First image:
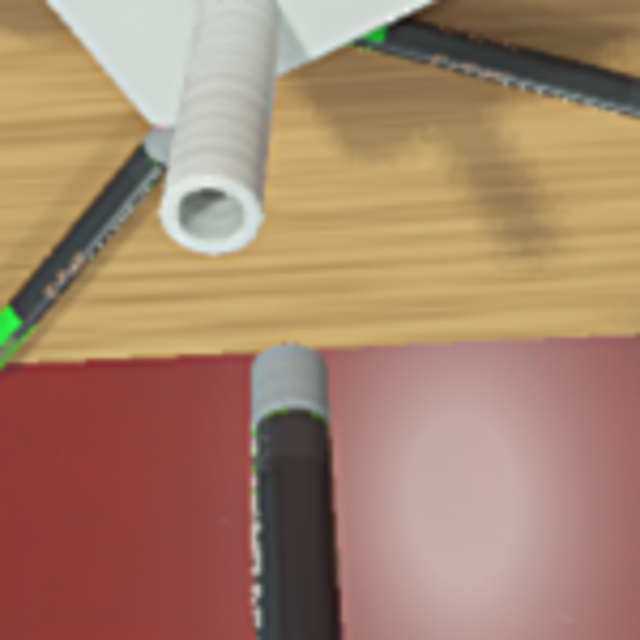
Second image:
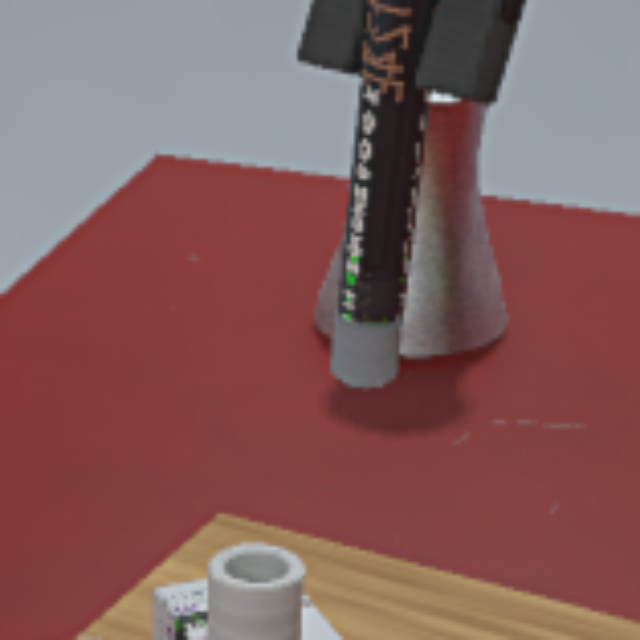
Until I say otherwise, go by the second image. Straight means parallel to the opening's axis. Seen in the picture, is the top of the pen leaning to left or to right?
right
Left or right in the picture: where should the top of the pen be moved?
Left
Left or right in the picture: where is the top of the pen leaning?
Right
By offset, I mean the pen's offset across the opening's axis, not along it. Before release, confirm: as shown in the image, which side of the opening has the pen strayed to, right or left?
Right
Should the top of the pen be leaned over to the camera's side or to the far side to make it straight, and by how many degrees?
To the far side, 5 degrees.
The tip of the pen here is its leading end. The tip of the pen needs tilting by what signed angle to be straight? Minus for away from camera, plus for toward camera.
+5°
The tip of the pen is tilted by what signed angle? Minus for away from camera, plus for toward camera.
-5°
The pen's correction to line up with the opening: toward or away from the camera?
Away
